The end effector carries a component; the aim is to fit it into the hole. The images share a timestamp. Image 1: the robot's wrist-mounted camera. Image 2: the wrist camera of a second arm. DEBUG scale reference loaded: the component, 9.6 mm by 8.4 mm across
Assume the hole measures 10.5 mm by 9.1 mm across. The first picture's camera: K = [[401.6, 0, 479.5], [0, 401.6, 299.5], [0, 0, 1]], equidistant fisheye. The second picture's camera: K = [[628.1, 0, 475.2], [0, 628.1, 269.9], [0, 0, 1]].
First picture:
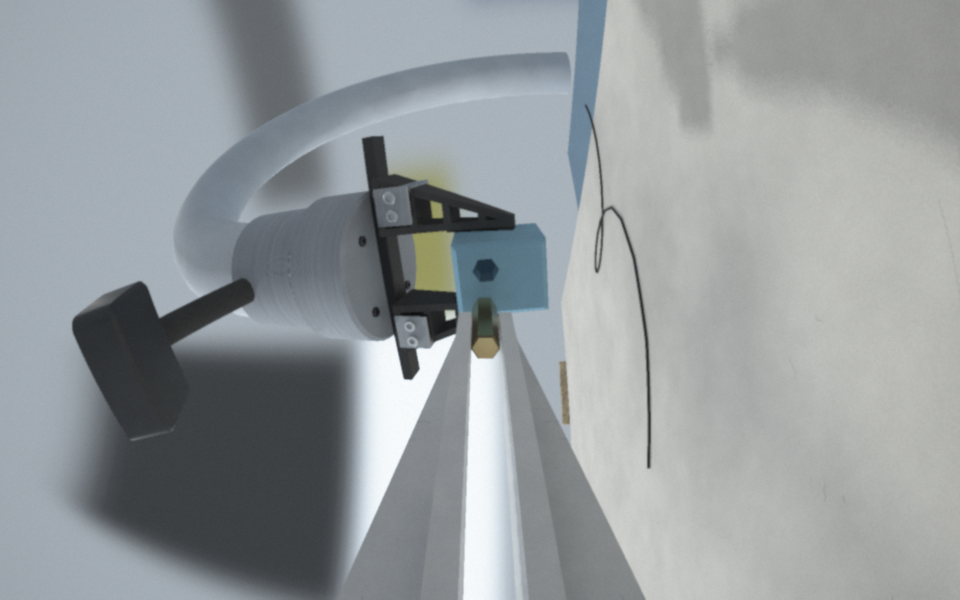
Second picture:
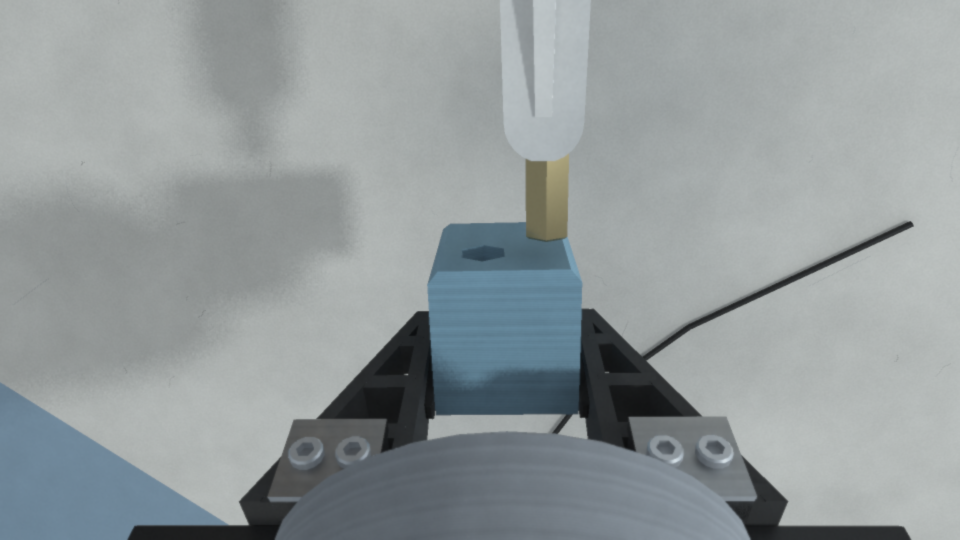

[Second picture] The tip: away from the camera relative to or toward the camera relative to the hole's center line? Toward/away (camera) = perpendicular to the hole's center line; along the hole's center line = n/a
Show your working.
The second picture: tip at (546, 235), hole at (482, 252)
The first picture: tip at (484, 307), hole at (485, 270)
Let g be the gap along the axis, d the offset away from the second picture's camera, and s the offset to the right in the second picture
s ≈ 13.4 mm
In the second picture it looks 3.2 mm out along the axis: 0.94 g + 0.33 d - 0.02 s = 3.2
In the first picture it looks -1.1 mm across the axis (right is positive): 1.0 d + 0.03 s = -1.1
Solving: g = 4.2 mm, d = -1.5 mm
=> Toward
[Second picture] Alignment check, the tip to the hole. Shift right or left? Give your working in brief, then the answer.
Tip at (546, 235), hole at (482, 252)
Gap along the axis ≈ 4.1 mm
Pushed straight in, it lands at (546, 254)
Its miss has a component of 63.8 px right
Scale that way ≈ 4.77 px/mm
Offset = 63.8 / 4.77 = 13.4 mm
=> Left
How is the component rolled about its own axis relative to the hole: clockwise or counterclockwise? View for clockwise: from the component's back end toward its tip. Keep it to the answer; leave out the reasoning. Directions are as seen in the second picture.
Clockwise
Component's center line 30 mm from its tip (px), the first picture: (485, 343)
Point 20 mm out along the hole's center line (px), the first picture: (486, 288)
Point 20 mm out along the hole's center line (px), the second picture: (479, 158)
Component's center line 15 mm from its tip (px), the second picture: (547, 163)
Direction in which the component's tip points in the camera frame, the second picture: [0.03, 0.93, 0.36]
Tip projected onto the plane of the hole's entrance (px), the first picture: (484, 303)
